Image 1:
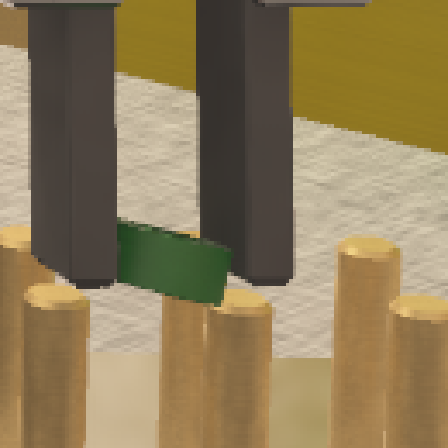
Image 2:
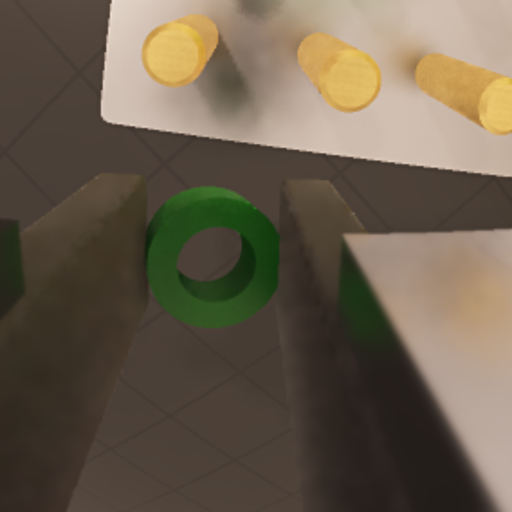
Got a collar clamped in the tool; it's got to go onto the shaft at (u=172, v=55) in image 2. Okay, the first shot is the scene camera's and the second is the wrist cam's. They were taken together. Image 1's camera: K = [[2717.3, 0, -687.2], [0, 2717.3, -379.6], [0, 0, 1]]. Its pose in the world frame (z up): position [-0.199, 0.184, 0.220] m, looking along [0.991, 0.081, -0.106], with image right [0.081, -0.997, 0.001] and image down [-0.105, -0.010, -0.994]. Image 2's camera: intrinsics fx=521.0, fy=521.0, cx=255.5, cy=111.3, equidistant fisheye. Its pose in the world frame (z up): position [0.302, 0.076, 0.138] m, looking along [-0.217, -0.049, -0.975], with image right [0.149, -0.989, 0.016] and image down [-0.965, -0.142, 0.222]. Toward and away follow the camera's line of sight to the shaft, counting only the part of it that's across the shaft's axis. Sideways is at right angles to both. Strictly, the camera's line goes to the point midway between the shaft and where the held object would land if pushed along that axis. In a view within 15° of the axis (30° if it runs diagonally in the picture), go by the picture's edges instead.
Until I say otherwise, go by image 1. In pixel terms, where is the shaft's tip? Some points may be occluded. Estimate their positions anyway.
[56, 292]

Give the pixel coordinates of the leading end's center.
[156, 288]

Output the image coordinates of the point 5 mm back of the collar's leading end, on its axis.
[162, 259]

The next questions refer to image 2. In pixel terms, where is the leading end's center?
[206, 247]

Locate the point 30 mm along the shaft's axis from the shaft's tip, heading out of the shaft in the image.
[137, 84]

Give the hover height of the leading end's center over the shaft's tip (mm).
11.9

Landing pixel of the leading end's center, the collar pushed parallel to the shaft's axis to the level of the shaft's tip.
[210, 218]

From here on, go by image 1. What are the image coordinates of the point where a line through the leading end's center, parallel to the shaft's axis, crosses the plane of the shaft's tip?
[154, 356]

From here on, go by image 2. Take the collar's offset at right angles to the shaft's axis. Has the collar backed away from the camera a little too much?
Yes

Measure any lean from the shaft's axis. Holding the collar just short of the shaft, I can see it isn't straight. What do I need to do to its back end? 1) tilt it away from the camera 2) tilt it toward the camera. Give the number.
1

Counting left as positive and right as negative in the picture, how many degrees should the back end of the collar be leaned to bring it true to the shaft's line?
10°

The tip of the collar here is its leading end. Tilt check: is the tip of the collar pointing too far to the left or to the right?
left
